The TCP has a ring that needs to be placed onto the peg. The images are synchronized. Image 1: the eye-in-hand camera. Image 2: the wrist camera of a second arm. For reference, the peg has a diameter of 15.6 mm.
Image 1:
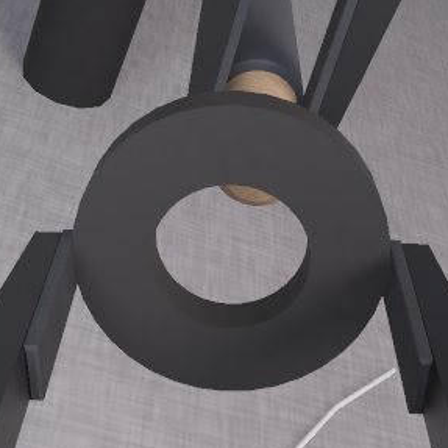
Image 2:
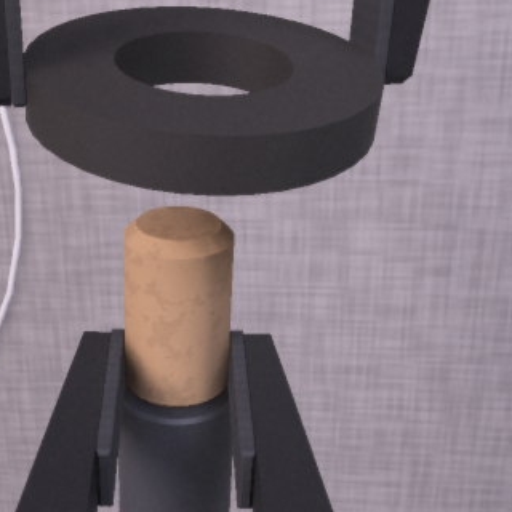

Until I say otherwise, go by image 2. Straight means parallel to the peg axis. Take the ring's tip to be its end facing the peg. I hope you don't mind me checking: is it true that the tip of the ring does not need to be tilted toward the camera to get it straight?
No
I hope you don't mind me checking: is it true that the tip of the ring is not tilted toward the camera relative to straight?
Yes
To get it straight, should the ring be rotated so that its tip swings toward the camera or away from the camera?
Toward the camera
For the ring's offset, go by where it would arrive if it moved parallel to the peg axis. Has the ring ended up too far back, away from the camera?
Yes
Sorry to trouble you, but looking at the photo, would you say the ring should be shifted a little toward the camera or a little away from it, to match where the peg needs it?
toward
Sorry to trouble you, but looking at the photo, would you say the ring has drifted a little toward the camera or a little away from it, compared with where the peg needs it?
away
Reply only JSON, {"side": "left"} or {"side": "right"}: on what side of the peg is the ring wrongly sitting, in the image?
{"side": "right"}
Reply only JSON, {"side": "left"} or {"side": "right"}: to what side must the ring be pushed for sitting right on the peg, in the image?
{"side": "left"}
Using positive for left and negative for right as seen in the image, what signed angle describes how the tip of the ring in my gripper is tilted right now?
2°
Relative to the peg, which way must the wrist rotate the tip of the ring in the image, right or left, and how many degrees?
Right, 2 degrees
